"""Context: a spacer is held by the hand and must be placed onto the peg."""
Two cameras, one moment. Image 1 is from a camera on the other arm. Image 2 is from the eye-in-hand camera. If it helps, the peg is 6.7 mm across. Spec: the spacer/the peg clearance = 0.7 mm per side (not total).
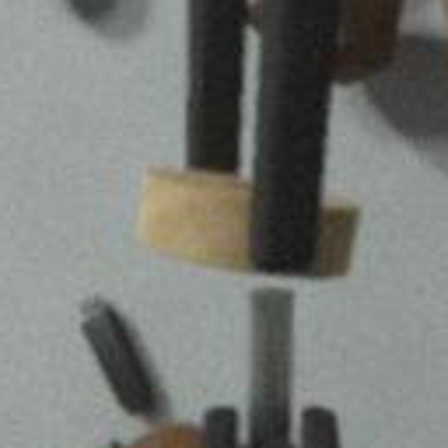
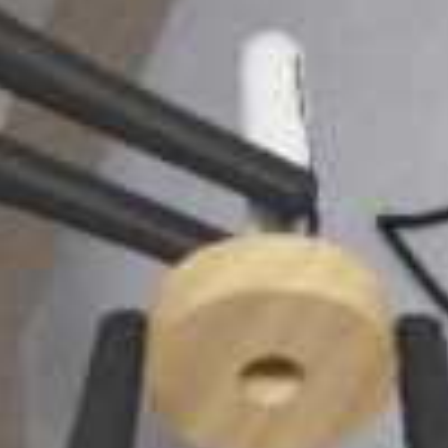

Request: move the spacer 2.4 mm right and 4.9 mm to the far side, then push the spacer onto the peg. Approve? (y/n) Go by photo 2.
No. Swing the spacer's rear end 9 degrees to the near side, pivoting on its leading end. Then make that move, and slide it straight on.
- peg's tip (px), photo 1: (271, 292)
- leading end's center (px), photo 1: (243, 254)
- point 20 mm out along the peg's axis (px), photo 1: (272, 146)
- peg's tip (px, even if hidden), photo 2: (289, 325)
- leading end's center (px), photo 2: (269, 323)
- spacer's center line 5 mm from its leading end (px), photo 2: (270, 354)
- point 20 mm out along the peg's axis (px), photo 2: (296, 431)
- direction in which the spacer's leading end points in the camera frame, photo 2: [-0.02, -0.69, 0.72]
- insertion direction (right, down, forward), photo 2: [-0.02, -0.57, 0.82]
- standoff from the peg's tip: 6.2 mm
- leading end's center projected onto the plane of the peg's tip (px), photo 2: (268, 293)
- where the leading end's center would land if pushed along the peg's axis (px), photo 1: (243, 299)

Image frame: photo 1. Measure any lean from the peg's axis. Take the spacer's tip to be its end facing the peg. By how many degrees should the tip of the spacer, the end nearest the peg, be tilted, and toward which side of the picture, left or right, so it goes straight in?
9° to the right

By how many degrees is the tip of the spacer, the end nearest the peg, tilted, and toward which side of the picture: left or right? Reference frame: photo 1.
9° to the left
